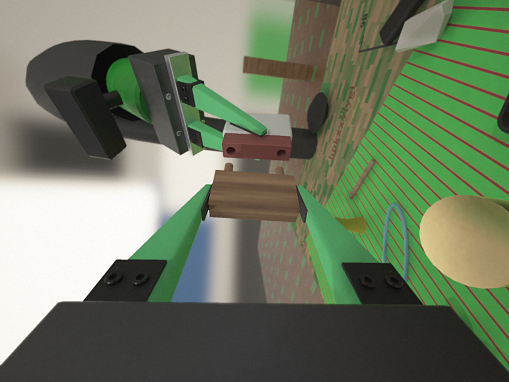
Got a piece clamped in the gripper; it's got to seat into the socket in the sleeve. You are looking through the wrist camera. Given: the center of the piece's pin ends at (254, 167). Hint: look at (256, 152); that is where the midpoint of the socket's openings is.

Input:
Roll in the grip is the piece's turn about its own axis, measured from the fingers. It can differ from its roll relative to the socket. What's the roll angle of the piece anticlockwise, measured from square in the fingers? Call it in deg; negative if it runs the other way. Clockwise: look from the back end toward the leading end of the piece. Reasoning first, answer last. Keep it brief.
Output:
Across its leading end, its midline runs from (225, 165) to (282, 169)
Square in the fingers, that would run from (225, 166) to (283, 167)
So it's rolled about 4° clockwise
So: -4
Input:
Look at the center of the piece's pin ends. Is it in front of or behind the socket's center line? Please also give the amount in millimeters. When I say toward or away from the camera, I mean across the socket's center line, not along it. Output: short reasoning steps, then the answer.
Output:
Leading end at (254, 167), socket at (256, 152)
Gap along the axis ≈ 7.1 mm
Pushed straight in, it lands at (254, 161)
Its miss has a component of 9.1 px away from the viewer
Scale that way ≈ 1.11 px/mm
Offset = 9.1 / 1.11 = 8.2 mm
So: Behind, 8.2 mm
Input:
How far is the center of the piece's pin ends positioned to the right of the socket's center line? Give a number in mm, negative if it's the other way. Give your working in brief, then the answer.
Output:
Leading end at (254, 167), socket at (256, 152)
Gap along the axis ≈ 7.1 mm
Pushed straight in, it lands at (254, 161)
Its miss has a component of 0.6 px to the left
Scale that way ≈ 1.36 px/mm
Offset = 0.6 / 1.36 = 0.4 mm
So: -0.4
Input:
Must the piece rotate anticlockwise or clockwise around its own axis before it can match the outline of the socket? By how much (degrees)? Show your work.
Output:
Across its leading end, its midline runs from (225, 165) to (282, 169)
Matched to the socket, that would run from (225, 166) to (283, 167)
So it's rolled about 4° clockwise
So: Anticlockwise, 4 degrees
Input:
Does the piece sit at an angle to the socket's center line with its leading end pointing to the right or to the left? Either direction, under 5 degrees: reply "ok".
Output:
ok
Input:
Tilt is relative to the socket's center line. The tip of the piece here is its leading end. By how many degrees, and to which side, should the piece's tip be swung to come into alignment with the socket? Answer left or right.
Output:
3 degrees, right
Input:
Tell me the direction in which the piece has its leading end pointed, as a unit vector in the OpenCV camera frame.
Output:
[0.00, -0.73, 0.69]
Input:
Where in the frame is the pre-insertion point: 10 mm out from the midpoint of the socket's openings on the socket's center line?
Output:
(255, 160)
